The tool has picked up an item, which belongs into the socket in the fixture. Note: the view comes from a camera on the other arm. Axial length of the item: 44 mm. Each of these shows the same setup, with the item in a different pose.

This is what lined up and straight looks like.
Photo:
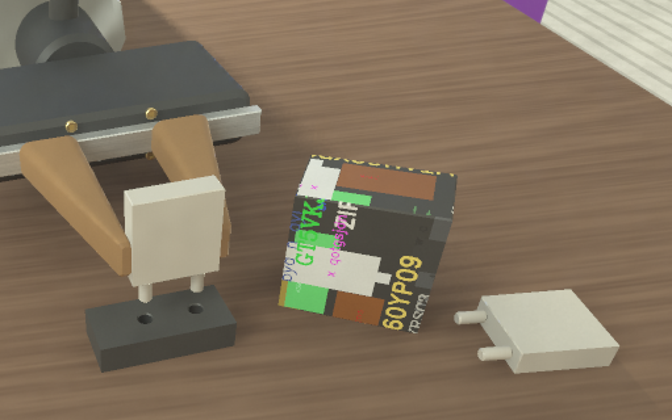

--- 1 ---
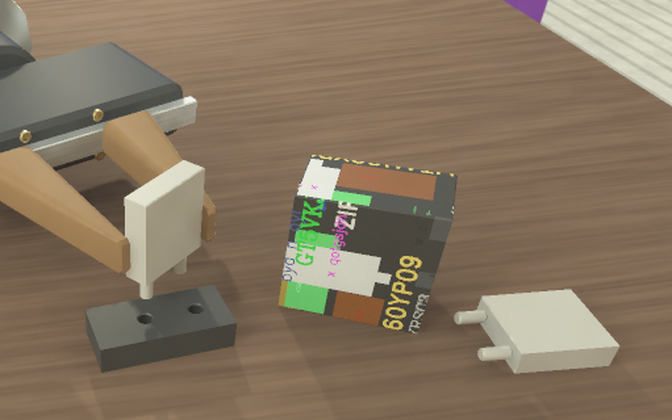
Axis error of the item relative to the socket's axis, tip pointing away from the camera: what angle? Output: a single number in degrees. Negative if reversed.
0

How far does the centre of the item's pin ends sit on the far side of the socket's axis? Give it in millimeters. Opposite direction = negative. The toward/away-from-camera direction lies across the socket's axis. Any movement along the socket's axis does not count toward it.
10.0

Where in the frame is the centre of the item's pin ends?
(163, 284)

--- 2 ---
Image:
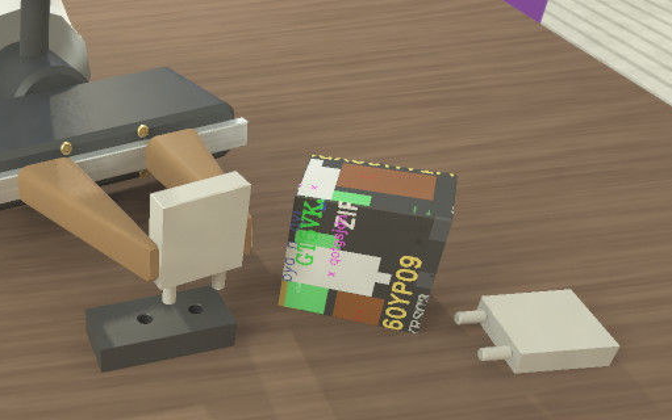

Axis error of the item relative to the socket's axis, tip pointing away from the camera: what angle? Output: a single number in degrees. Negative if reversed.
1

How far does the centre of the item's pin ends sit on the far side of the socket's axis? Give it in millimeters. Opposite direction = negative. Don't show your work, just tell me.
-1.9

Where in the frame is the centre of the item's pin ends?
(193, 294)

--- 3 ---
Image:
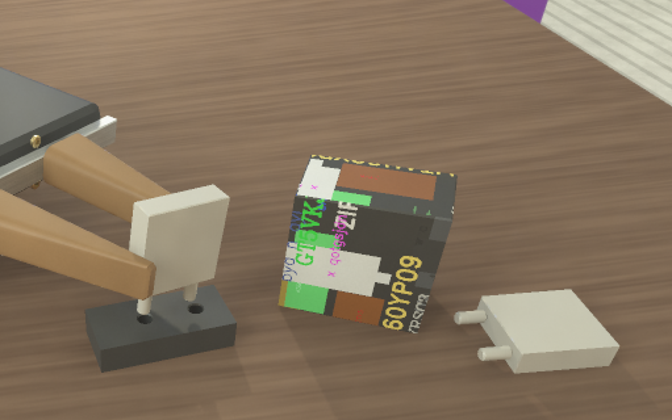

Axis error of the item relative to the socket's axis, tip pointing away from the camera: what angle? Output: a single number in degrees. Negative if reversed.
-2

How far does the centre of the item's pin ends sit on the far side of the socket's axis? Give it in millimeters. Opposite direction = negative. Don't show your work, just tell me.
-2.2

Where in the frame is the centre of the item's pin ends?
(166, 305)

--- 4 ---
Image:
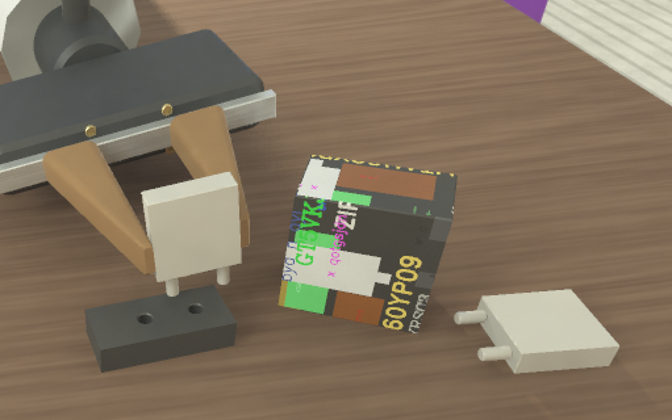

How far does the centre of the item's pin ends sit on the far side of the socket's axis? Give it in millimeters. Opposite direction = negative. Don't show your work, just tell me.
11.8

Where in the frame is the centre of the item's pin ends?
(198, 287)

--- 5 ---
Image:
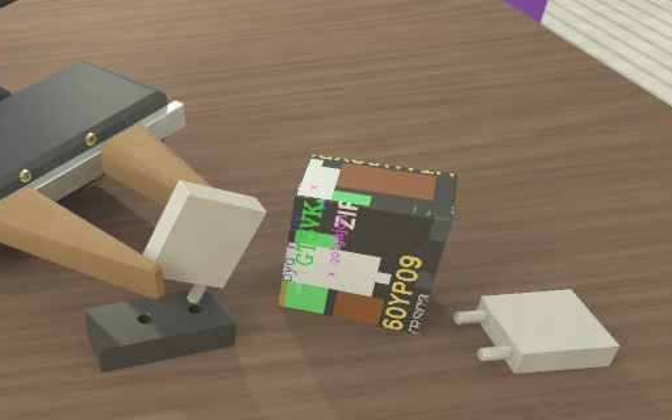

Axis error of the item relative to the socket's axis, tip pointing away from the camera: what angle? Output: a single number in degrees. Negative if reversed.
-8

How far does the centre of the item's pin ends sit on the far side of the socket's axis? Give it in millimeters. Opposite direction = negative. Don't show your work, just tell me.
2.2

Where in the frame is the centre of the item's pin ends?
(169, 297)

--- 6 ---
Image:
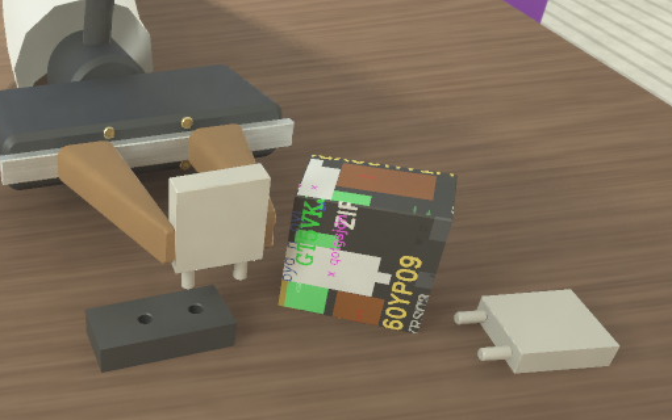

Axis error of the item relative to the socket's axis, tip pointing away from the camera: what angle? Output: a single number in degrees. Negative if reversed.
1

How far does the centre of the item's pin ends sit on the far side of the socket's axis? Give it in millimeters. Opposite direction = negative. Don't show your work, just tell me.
6.5

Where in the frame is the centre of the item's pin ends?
(213, 281)

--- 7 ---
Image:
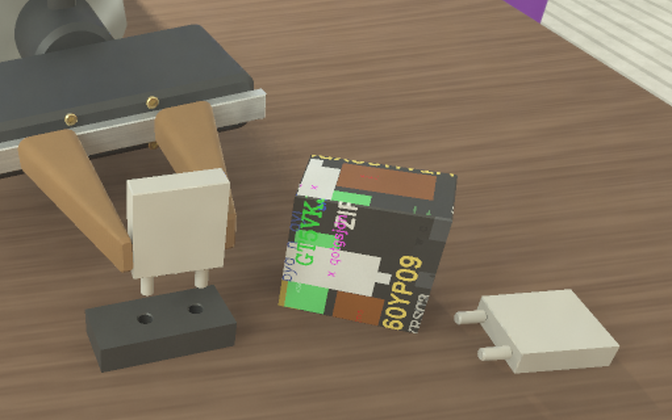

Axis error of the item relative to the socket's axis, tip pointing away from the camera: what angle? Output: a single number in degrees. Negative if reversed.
0

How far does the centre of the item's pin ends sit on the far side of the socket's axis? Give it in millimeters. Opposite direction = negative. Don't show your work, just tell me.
-3.3

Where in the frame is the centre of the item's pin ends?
(174, 289)
